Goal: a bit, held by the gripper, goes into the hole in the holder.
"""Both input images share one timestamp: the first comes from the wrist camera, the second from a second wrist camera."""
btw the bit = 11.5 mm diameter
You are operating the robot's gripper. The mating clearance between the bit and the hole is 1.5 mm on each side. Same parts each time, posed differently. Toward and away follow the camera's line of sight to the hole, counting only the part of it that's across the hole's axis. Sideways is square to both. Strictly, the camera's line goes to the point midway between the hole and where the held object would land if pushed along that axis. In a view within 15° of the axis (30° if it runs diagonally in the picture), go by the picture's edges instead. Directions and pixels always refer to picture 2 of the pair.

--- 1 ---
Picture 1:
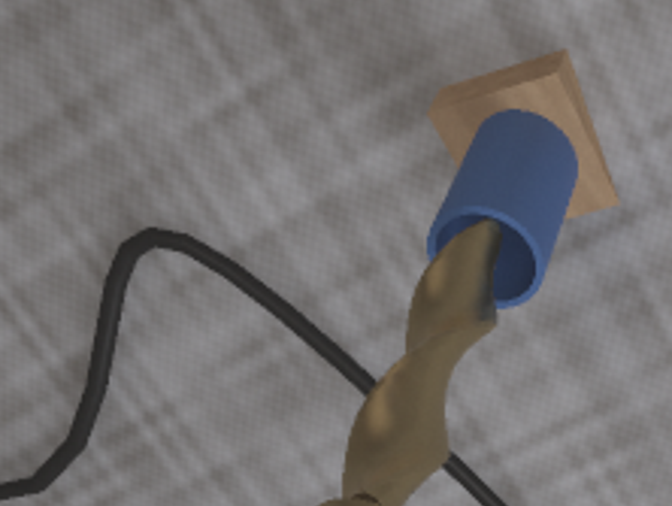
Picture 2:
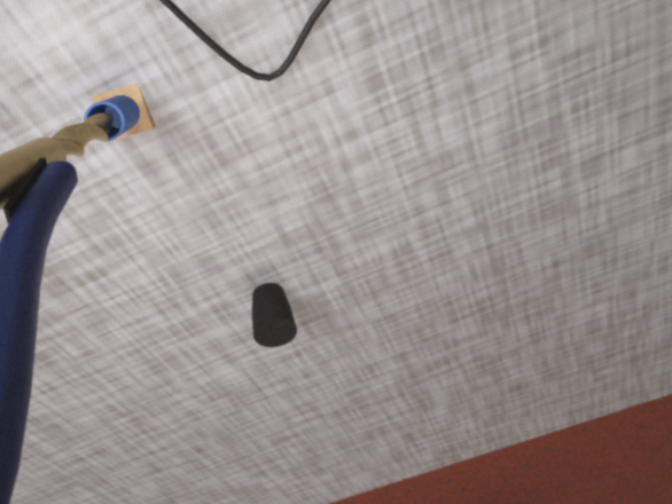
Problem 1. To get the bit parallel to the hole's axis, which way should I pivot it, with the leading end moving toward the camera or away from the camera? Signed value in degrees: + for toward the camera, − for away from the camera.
0

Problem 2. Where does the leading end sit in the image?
(105, 125)

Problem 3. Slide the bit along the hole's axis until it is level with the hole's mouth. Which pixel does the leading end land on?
(105, 125)

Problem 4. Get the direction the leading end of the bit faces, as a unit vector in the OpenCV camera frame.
[0.00, -0.23, 0.97]

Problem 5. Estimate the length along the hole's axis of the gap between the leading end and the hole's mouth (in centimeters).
0.02 cm

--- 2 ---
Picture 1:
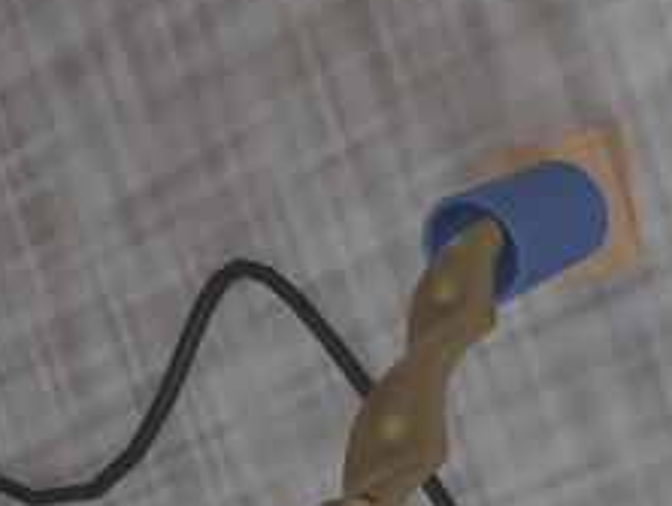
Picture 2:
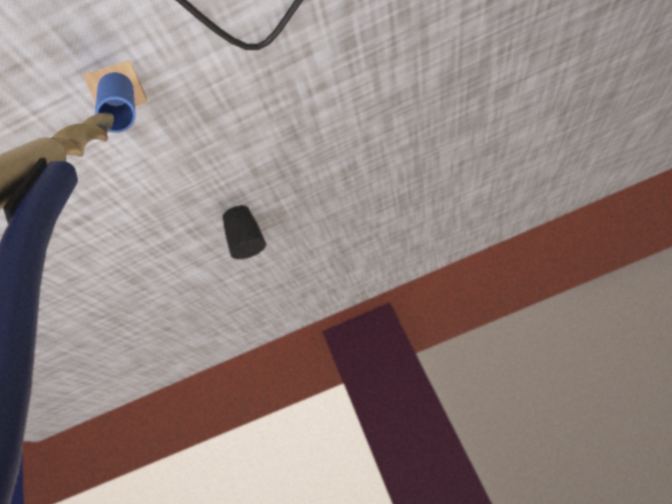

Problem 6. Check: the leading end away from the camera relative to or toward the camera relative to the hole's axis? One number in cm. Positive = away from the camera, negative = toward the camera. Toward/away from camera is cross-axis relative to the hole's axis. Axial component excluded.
+0.25

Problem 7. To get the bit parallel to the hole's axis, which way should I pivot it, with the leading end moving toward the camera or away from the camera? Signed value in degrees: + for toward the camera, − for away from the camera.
+16

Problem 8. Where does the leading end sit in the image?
(105, 125)

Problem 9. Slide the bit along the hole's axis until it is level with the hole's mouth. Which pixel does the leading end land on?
(105, 120)

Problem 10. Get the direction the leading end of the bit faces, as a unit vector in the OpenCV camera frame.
[0.00, -0.23, 0.97]

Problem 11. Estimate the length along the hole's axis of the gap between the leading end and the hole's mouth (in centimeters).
0.54 cm
